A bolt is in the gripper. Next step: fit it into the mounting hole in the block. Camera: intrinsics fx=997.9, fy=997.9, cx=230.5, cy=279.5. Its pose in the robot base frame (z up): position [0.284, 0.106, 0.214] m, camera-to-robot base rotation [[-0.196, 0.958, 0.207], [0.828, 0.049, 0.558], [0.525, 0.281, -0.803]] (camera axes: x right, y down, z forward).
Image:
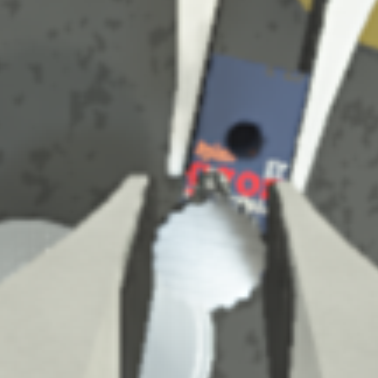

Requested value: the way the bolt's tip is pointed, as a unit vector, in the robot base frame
[-0.16, 0.49, -0.85]
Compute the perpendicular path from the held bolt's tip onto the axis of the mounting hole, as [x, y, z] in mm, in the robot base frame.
[-7.3, 3.6, 2.1]
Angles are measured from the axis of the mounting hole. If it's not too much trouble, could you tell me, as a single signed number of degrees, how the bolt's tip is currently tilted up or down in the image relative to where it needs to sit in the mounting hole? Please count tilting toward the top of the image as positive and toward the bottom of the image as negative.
+9.1°
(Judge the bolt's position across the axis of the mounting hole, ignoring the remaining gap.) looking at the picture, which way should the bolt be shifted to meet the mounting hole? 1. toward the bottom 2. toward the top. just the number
2
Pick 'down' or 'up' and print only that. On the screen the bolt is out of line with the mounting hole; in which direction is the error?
down
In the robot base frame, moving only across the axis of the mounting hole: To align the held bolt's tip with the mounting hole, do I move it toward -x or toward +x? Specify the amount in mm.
-x, 7 mm
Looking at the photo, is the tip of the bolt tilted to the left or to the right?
To the right.
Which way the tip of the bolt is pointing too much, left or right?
It points too much to the right.
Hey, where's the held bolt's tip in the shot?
[212, 187]
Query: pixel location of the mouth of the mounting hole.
[244, 140]
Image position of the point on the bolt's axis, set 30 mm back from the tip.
[209, 254]
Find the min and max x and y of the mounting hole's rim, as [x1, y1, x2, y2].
[225, 120, 264, 160]
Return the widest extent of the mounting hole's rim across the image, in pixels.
39 px
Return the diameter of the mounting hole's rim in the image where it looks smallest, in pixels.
39 px
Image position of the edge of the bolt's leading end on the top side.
[212, 168]
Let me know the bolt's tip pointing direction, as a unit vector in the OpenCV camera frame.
[-0.01, -0.37, 0.93]
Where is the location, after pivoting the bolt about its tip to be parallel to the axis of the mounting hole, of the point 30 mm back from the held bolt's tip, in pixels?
[218, 217]
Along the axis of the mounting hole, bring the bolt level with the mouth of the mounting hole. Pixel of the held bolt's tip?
[210, 180]
